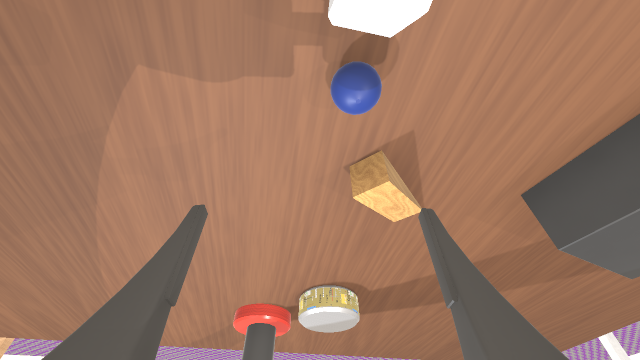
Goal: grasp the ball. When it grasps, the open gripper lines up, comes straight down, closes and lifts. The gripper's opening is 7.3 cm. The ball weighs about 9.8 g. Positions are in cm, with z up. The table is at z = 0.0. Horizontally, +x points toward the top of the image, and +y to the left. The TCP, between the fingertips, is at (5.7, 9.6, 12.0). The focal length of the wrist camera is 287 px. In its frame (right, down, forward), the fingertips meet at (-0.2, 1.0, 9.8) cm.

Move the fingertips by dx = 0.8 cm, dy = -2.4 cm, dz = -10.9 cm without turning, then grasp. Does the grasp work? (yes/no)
no
